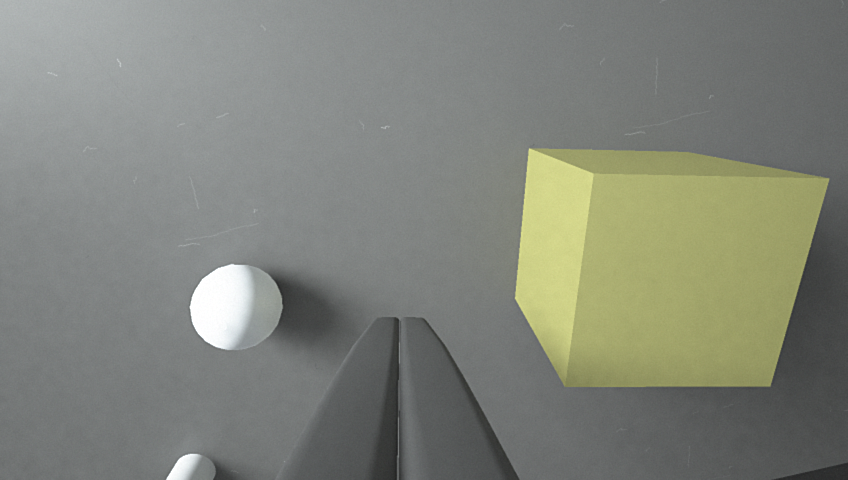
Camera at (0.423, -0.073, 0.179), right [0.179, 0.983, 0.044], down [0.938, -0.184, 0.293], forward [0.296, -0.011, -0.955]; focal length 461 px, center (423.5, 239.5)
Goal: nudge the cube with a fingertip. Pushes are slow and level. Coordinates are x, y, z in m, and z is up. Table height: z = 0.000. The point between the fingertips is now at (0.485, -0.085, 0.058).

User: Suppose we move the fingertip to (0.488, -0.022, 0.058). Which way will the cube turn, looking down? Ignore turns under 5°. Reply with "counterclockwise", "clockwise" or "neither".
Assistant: neither
